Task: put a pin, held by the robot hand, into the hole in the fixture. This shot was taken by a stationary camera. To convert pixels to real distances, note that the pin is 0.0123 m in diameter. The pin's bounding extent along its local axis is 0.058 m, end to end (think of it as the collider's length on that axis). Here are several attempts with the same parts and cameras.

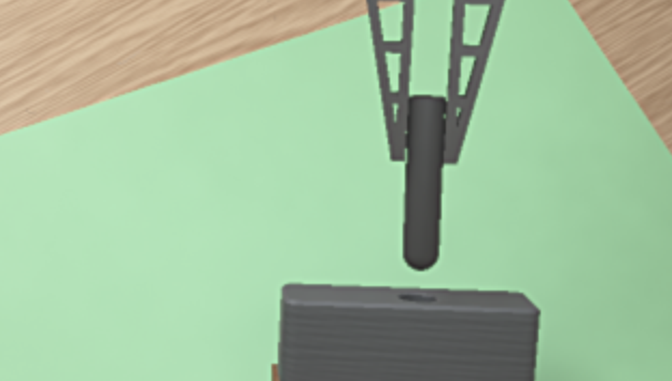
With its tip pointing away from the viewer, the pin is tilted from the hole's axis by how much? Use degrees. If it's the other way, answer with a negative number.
1
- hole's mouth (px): (417, 297)

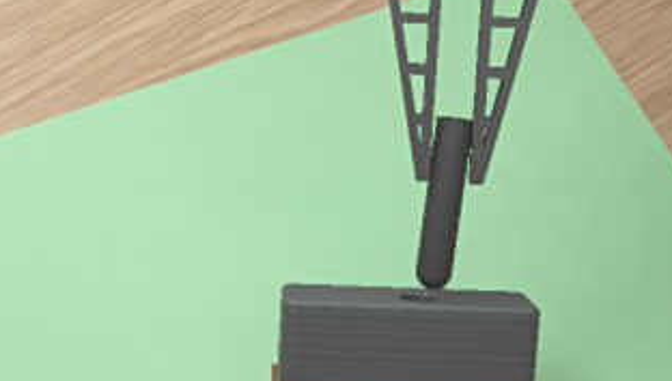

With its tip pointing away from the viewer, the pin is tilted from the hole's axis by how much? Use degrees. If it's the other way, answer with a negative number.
-2
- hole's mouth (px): (417, 297)

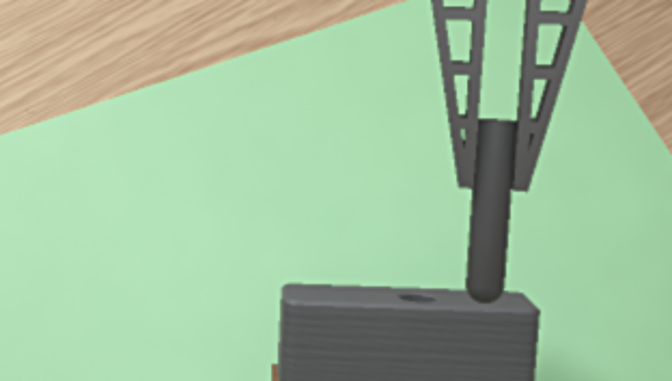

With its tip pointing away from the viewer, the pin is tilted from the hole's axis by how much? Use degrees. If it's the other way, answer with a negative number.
-3
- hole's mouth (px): (417, 297)

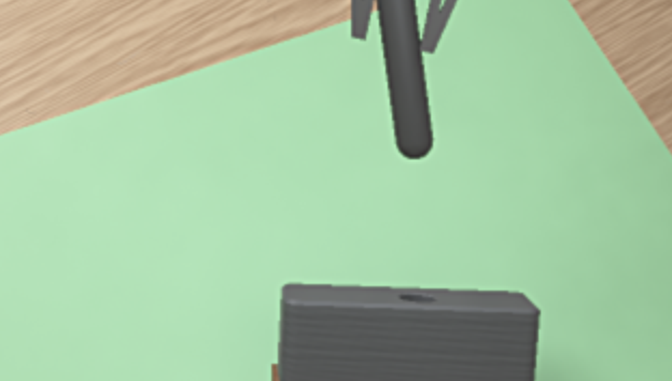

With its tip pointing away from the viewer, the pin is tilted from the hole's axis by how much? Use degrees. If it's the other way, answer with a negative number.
4
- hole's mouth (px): (417, 297)

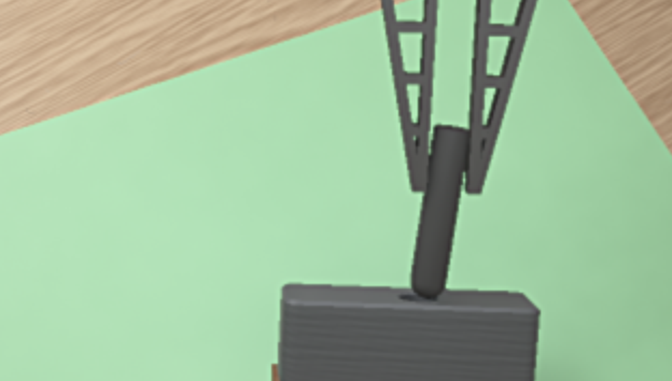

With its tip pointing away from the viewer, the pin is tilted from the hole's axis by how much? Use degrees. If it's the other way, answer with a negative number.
1
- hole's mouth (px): (417, 297)

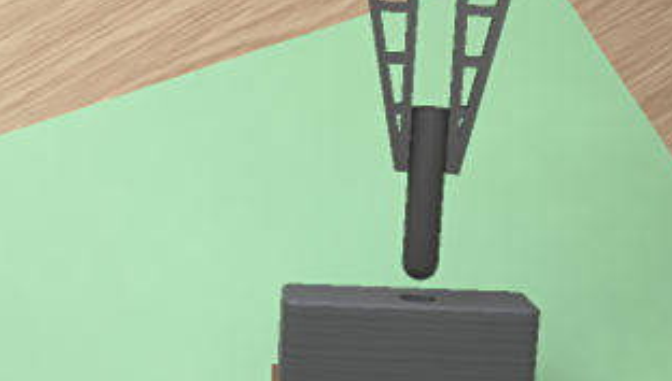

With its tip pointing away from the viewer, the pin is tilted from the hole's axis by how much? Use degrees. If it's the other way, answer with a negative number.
0
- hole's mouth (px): (417, 297)

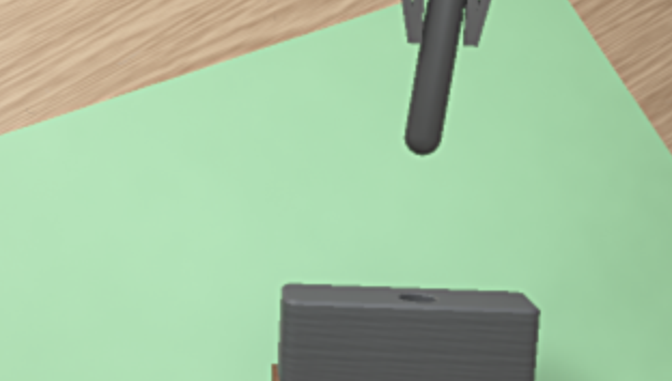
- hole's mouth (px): (417, 297)

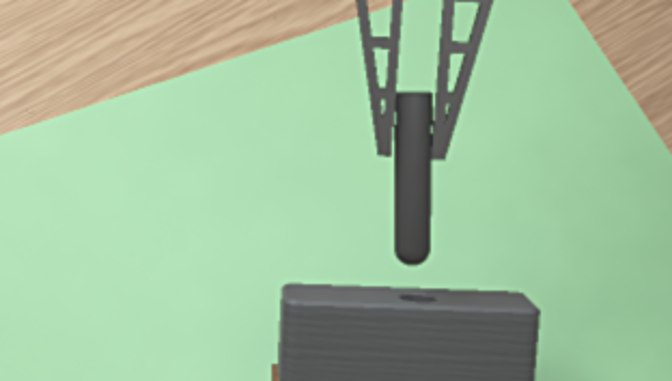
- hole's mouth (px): (417, 297)
